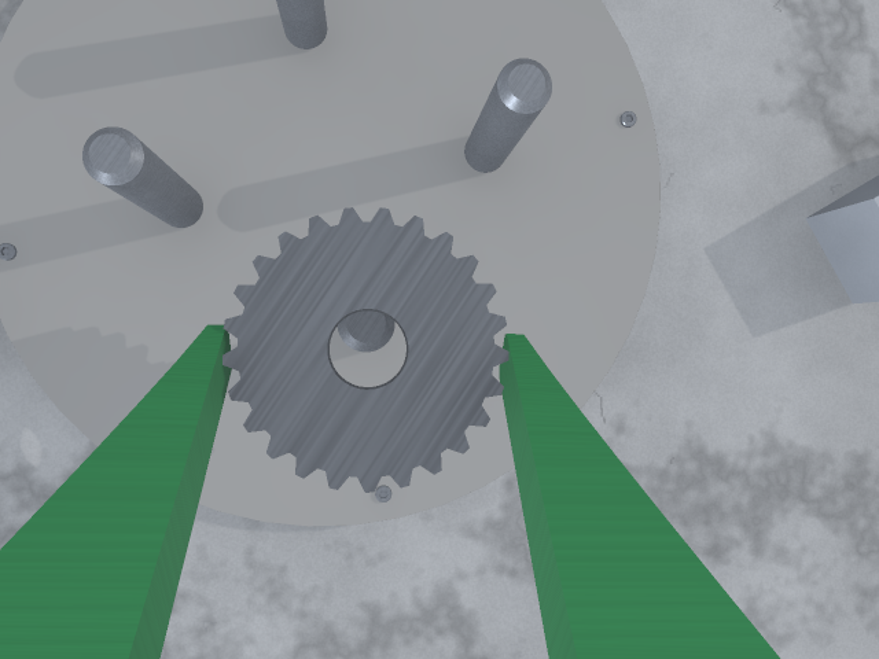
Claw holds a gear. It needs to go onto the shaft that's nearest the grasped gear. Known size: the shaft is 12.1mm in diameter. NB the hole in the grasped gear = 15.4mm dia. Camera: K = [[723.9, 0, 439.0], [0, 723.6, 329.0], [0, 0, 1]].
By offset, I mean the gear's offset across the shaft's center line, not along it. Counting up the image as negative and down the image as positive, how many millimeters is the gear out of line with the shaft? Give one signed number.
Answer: +5.3 mm
